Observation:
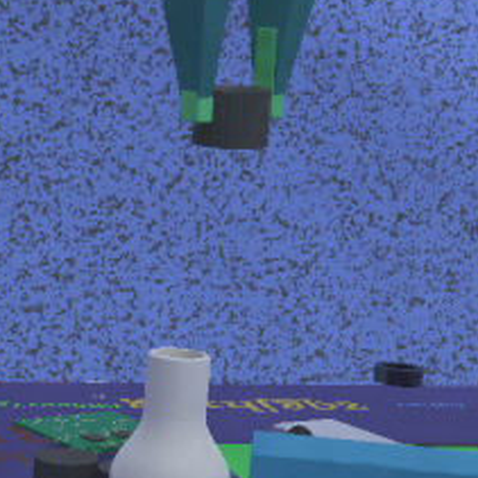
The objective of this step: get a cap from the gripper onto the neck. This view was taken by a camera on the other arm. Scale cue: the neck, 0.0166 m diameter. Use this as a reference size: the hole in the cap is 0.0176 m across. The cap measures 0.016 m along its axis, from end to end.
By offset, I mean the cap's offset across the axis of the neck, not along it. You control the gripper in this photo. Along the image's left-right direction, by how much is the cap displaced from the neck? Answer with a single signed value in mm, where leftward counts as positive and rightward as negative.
-9.5 mm
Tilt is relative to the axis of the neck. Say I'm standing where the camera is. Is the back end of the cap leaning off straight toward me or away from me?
Toward
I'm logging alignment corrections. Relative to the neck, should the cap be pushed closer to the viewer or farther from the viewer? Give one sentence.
It should be pushed closer to the viewer.
